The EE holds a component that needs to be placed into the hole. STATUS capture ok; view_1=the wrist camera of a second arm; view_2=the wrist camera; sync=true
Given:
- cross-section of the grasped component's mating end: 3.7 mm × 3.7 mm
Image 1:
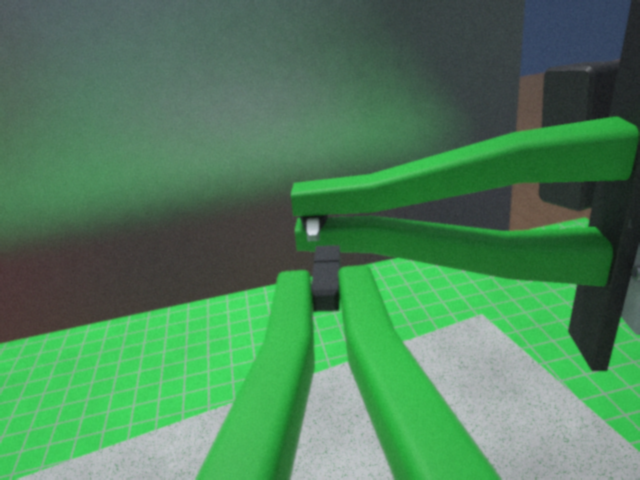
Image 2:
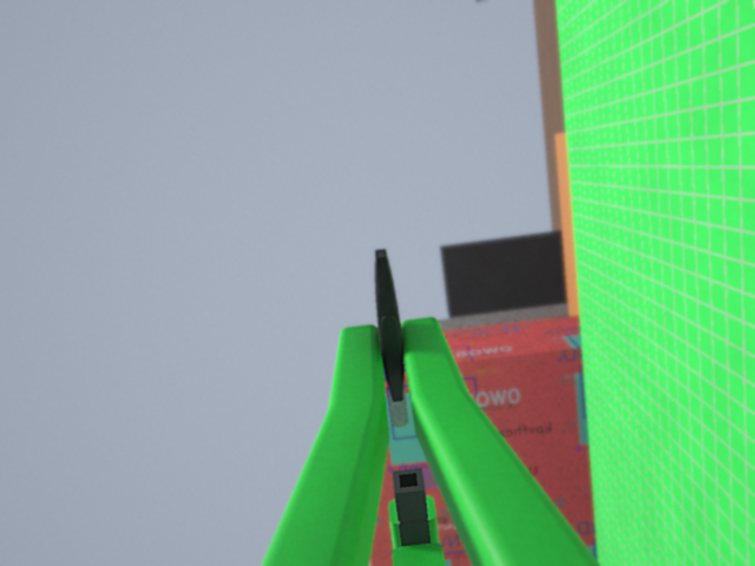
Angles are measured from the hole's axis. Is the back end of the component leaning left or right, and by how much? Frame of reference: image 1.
Left, 3.1°
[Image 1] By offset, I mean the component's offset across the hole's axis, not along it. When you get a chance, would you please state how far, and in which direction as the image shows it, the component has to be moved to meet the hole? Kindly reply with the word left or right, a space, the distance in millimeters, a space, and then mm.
right 5.2 mm
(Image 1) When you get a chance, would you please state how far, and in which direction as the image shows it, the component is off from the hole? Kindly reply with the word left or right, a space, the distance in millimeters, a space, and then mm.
left 5.2 mm
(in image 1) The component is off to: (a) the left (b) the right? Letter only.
a
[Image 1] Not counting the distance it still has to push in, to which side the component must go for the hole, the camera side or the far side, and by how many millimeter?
To the camera side, 0.6 mm.
